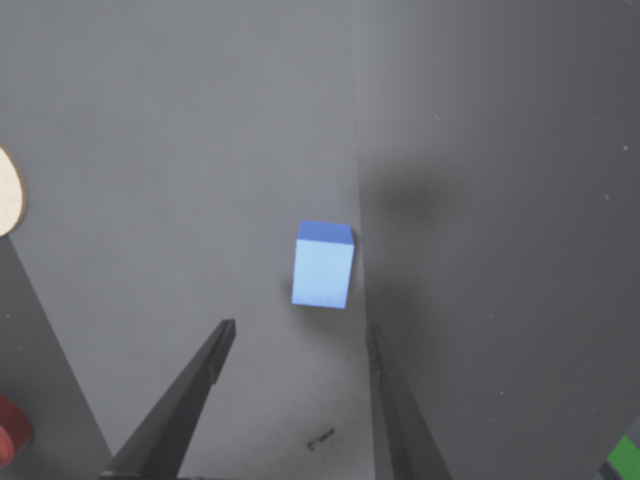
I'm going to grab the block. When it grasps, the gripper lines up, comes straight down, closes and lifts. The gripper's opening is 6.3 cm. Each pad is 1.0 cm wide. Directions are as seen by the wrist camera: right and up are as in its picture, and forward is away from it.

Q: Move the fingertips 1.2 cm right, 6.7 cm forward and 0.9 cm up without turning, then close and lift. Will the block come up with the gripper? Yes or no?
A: Yes
